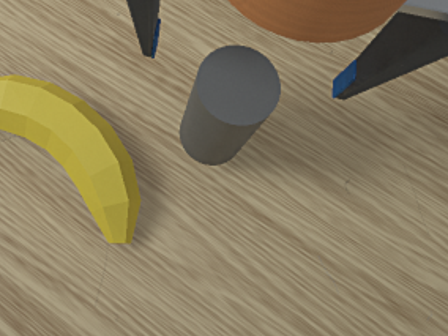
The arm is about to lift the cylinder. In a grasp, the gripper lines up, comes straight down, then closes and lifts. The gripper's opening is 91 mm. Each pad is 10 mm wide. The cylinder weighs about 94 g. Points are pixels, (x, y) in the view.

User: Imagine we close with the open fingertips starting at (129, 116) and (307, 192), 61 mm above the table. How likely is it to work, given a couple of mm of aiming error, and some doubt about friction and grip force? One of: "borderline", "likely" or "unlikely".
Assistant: unlikely
